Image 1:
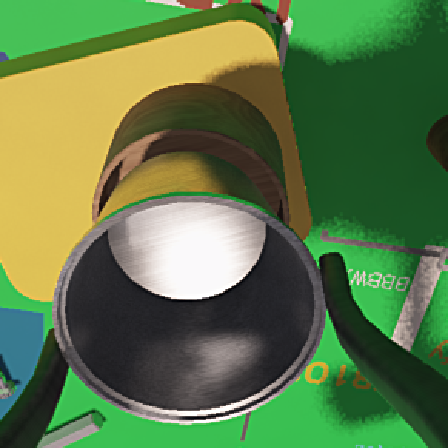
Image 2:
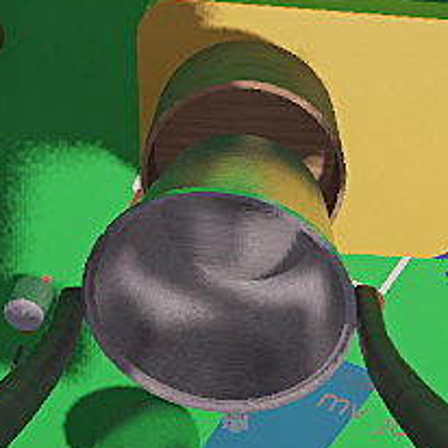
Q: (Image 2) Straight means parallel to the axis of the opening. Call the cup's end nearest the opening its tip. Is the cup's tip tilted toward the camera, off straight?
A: Yes.
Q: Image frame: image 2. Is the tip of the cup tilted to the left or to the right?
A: The tip is tilted to the right.
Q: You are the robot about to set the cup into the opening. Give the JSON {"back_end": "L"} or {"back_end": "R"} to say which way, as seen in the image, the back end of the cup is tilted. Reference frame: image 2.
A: {"back_end": "L"}
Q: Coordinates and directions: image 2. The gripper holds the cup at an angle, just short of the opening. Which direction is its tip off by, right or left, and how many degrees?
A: Right, 5 degrees
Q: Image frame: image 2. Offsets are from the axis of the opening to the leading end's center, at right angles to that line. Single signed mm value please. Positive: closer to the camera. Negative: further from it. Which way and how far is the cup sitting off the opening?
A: -3.8
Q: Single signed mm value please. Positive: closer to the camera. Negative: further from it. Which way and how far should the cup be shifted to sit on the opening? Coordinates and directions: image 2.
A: 3.8
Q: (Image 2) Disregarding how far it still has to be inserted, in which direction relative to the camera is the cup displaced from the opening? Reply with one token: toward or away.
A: away
